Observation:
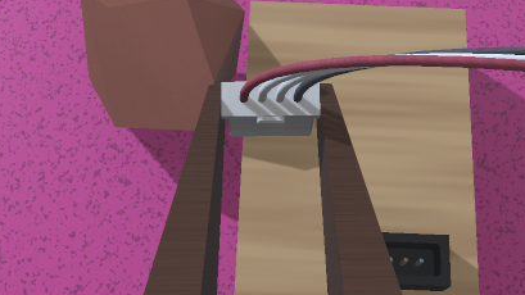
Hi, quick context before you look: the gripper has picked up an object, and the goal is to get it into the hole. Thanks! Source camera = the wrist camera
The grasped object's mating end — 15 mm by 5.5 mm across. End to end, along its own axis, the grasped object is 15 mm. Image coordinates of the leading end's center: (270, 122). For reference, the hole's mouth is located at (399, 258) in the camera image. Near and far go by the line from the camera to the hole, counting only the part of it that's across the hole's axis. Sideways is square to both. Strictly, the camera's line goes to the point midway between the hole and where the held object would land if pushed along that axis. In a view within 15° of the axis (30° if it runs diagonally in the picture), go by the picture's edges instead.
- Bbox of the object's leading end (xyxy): [230, 107, 311, 136]
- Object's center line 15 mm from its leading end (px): (270, 99)
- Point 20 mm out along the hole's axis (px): (420, 237)
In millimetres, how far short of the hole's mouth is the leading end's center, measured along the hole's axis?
Unclear when looking along the axis: about 6 to 22 mm. A look from the side would settle it.
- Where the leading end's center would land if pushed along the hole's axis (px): (270, 140)
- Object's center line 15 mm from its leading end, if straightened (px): (271, 91)
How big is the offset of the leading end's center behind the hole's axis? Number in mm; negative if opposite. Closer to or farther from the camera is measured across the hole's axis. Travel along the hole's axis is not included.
13
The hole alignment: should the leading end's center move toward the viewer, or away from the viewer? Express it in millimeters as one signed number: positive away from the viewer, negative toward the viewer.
-13
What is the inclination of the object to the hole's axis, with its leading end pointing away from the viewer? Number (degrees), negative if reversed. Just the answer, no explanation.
4.9
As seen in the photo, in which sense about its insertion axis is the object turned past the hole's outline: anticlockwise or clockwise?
anticlockwise
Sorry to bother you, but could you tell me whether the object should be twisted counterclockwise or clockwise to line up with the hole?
Clockwise
